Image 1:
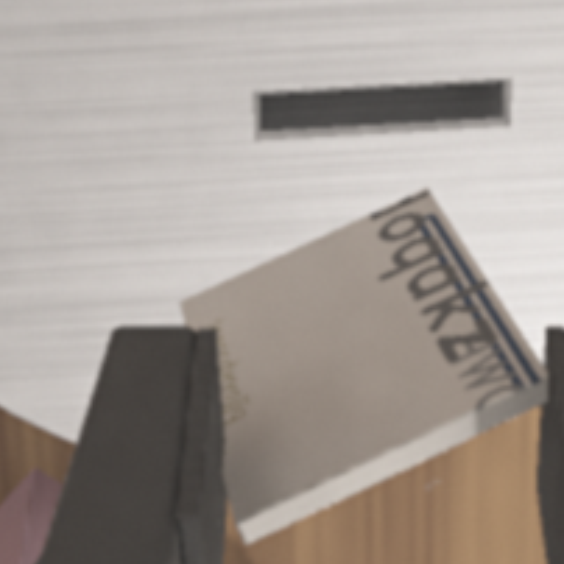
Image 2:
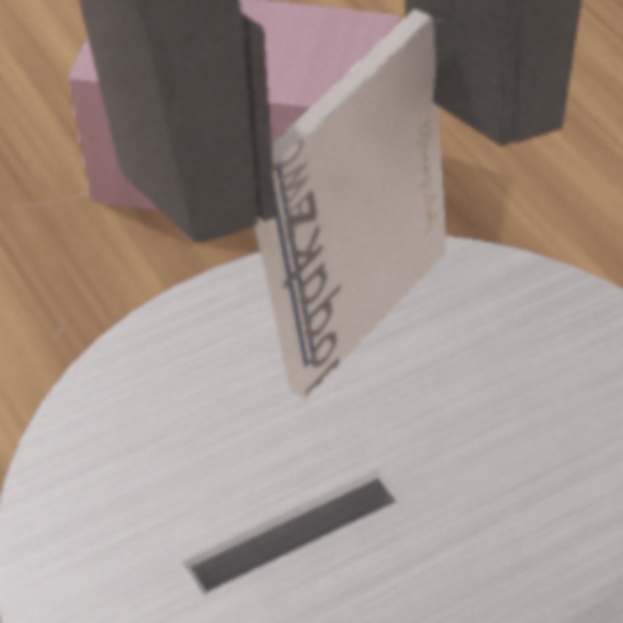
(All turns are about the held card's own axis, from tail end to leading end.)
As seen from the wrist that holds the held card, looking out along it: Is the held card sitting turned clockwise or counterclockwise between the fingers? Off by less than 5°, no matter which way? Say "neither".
counterclockwise

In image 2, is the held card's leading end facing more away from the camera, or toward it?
away

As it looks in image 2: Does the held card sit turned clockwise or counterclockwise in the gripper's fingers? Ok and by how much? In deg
counterclockwise, 20°
